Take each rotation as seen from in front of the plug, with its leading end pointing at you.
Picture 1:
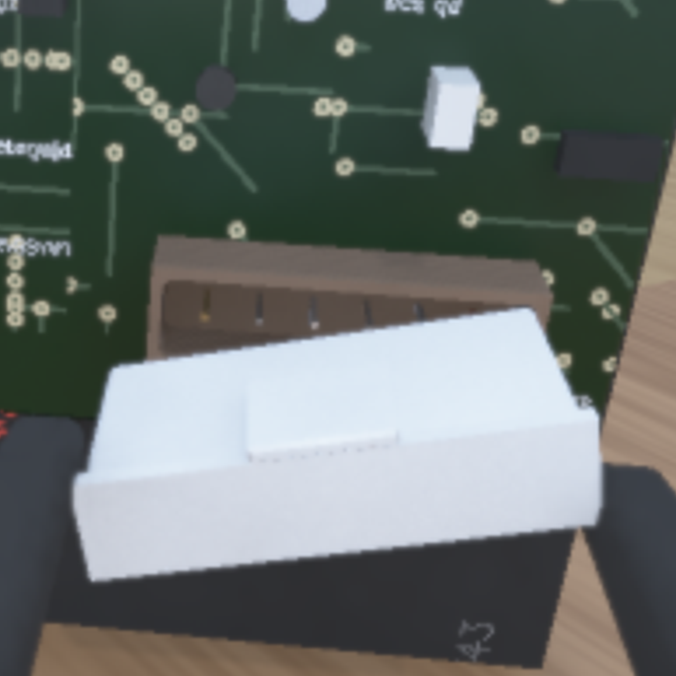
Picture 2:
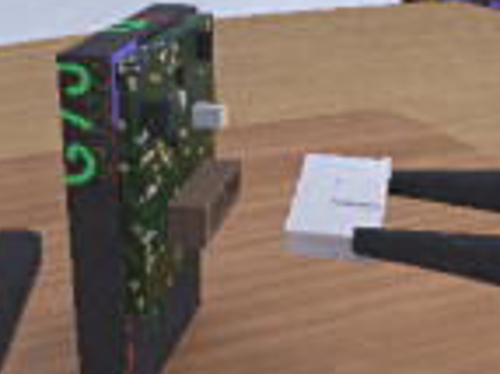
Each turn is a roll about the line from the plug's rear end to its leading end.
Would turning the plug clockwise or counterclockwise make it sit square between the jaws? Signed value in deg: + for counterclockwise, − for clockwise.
+14
